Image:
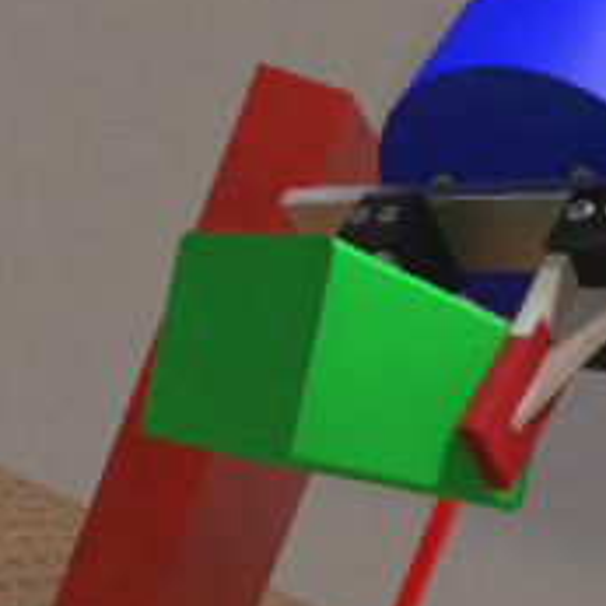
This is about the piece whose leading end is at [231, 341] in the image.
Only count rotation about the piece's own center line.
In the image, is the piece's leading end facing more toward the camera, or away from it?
Toward
